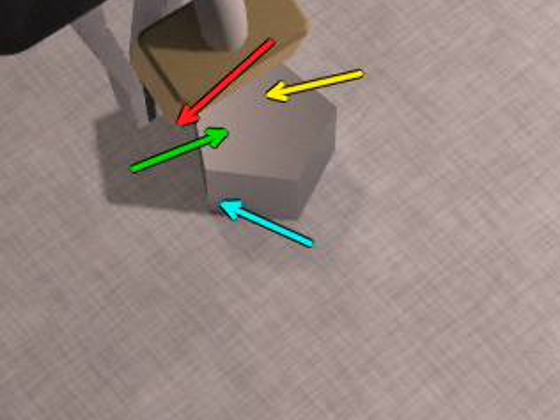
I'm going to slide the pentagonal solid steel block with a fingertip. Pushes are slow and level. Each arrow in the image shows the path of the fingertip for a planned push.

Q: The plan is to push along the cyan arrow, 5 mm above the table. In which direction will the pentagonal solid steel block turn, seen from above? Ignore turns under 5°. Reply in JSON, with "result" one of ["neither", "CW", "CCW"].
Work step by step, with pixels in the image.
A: The push goes from (310, 243) to (224, 204).
In the image, it goes mostly left.
The center of mass is at (260, 141). Projected to the push's height, it's at (261, 157).
The push's line passes below the center of mass.
Pushing left, below the center of mass, turns it clockwise.
Answer: {"result": "CW"}
